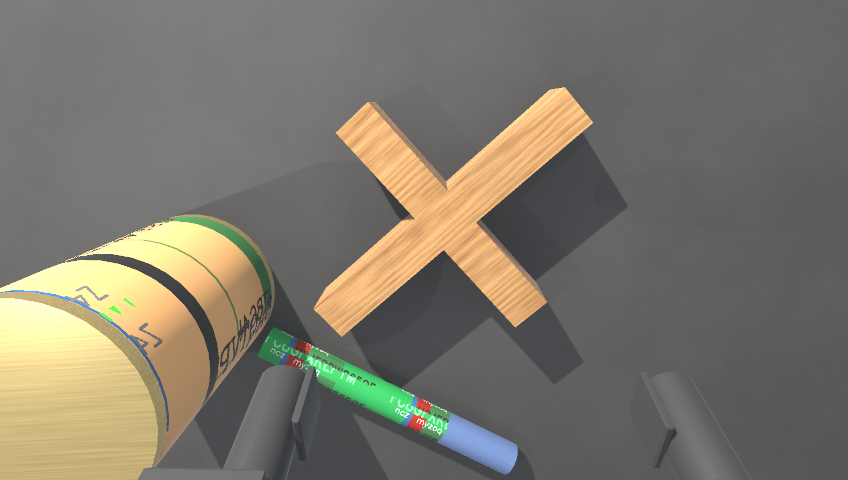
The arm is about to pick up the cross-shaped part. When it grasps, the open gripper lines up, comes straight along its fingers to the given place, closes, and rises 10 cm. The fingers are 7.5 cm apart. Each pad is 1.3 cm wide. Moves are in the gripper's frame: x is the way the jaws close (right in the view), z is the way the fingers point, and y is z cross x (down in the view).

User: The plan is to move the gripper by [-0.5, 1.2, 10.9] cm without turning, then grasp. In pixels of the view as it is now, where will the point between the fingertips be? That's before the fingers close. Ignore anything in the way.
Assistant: [446, 219]

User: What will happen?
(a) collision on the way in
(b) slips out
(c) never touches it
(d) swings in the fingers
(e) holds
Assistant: e
